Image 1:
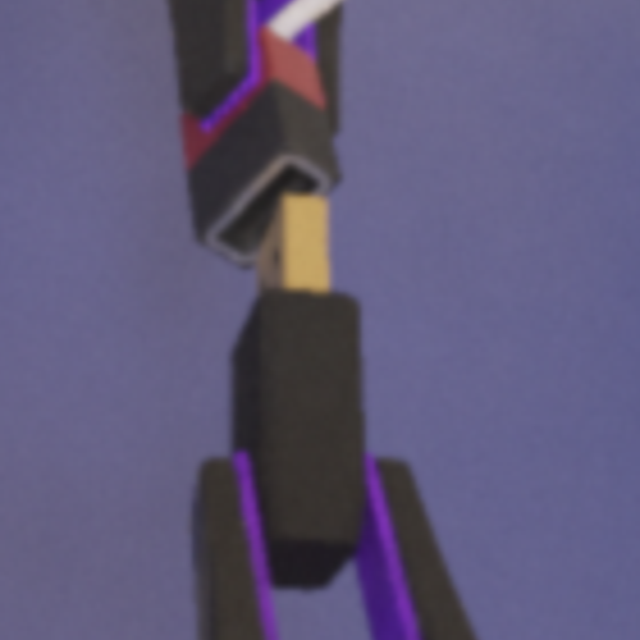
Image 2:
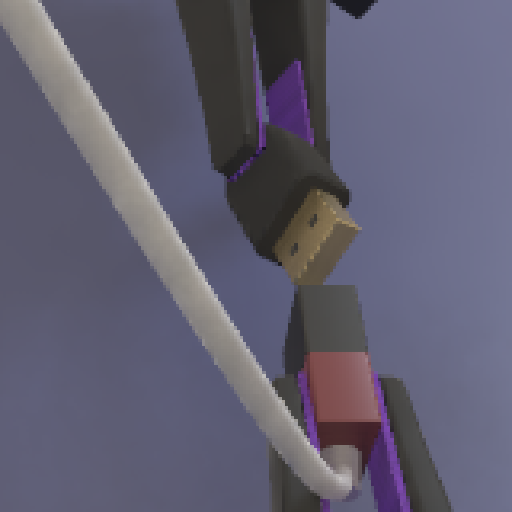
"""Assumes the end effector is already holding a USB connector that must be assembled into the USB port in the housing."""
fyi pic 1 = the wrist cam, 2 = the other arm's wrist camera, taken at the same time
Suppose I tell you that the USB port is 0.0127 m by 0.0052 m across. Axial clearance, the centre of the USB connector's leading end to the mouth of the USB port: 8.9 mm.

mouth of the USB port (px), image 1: x=267, y=210
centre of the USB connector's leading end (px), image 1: x=290, y=227
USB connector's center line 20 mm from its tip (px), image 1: x=293, y=396
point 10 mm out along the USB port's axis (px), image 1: x=277, y=267
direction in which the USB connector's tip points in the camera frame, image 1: [0.06, -0.92, 0.38]
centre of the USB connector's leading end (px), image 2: x=326, y=257
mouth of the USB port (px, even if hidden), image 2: x=317, y=320
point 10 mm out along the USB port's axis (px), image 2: x=309, y=271
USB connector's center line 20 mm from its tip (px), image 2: x=289, y=203
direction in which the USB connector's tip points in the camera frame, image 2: [0.13, 0.58, -0.80]
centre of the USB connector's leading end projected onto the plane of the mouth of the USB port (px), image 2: x=334, y=301
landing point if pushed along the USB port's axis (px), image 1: x=280, y=177
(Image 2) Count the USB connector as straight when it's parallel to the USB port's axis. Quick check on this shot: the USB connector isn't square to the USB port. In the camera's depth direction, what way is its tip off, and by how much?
Toward the camera, 15°
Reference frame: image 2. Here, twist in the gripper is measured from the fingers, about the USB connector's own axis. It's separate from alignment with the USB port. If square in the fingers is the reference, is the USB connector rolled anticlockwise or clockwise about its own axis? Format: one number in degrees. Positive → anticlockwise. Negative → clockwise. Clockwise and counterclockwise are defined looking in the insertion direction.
-3
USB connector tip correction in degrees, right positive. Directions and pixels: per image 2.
-13
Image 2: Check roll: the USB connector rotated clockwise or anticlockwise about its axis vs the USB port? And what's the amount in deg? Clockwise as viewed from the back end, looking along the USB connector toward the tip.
29 degrees anticlockwise
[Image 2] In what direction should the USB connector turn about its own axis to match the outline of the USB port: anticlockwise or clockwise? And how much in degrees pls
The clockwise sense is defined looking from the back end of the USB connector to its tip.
29 degrees clockwise
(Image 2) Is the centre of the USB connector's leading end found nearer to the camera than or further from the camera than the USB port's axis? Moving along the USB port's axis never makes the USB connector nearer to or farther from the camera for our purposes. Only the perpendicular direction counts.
nearer
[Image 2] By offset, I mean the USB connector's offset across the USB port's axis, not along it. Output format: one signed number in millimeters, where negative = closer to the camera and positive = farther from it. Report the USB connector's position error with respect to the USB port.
-3.5
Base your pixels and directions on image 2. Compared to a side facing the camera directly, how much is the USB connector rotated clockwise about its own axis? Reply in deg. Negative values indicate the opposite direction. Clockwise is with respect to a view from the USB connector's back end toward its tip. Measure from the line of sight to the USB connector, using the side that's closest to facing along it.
+25
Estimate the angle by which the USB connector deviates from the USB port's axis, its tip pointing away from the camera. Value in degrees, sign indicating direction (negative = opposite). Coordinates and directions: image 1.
-18
